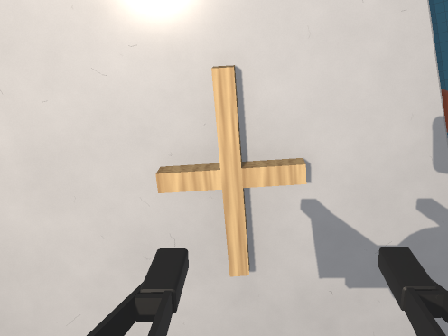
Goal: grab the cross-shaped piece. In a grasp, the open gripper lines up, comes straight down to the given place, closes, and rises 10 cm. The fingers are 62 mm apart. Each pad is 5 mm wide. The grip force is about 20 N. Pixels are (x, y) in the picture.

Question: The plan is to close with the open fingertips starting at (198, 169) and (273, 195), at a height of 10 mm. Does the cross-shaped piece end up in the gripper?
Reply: No
